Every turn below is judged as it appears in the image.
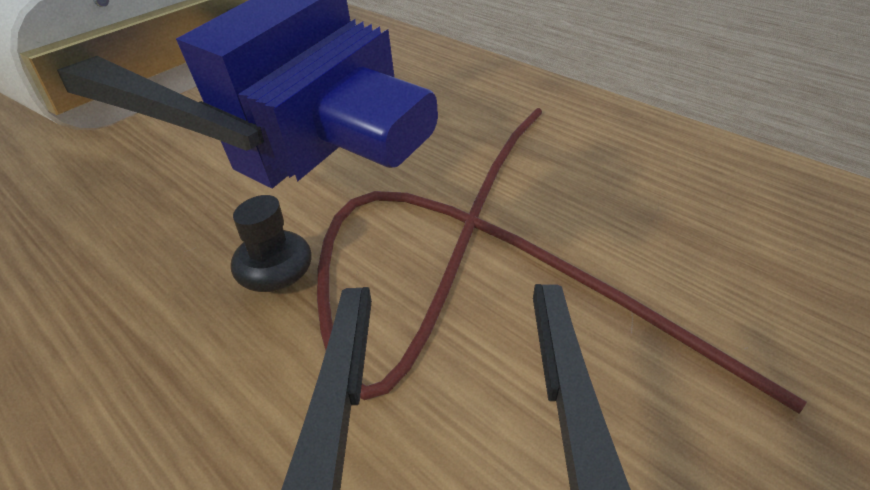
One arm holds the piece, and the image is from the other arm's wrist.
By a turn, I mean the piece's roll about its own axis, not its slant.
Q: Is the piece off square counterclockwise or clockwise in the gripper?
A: counterclockwise
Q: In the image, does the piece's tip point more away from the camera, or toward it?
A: toward
